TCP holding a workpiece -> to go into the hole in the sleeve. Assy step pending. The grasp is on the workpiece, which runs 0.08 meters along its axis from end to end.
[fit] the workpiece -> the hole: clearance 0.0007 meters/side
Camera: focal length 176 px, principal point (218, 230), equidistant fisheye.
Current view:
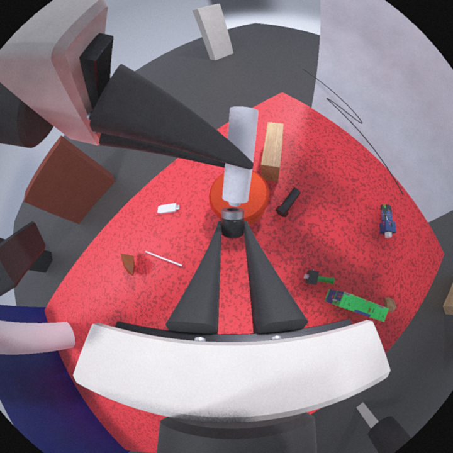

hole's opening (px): (232, 209)
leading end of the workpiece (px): (234, 204)
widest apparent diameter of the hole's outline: 13 px
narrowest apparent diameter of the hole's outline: 3 px
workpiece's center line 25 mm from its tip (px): (237, 176)
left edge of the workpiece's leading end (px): (229, 204)
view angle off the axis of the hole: 76°
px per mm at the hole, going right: 1.2
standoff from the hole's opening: 4 mm
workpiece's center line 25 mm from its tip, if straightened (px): (234, 175)
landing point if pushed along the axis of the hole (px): (234, 209)

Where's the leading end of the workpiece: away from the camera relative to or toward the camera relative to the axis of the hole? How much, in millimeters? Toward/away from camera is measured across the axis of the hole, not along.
Hard to tell from this view: probably between 7 mm toward and 8 mm away. I'd look again from closer, or from another side.

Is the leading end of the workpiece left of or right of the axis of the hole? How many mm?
1 mm right

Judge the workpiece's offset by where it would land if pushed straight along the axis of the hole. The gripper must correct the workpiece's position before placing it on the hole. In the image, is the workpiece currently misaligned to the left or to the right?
To the right

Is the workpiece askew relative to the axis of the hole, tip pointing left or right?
left

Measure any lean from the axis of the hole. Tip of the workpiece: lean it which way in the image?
Right

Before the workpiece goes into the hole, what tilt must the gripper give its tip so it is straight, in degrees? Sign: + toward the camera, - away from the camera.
+7°

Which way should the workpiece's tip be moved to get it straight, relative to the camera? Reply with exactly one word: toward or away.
toward
